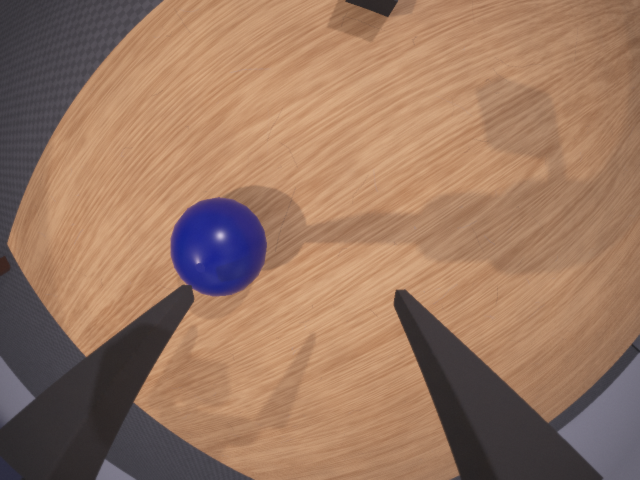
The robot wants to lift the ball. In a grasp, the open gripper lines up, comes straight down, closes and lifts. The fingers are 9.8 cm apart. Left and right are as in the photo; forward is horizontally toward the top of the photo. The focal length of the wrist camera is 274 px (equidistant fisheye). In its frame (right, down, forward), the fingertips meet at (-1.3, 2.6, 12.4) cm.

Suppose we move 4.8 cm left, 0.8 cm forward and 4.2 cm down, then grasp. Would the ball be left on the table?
No.

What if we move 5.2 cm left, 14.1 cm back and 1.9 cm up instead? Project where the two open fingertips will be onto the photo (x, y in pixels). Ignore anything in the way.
(175, 448) and (298, 465)

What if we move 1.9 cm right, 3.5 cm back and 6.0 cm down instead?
(258, 293) and (392, 293)

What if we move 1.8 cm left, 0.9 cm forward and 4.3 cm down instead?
(191, 244) and (348, 247)

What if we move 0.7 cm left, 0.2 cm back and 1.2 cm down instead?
(191, 283) and (375, 288)
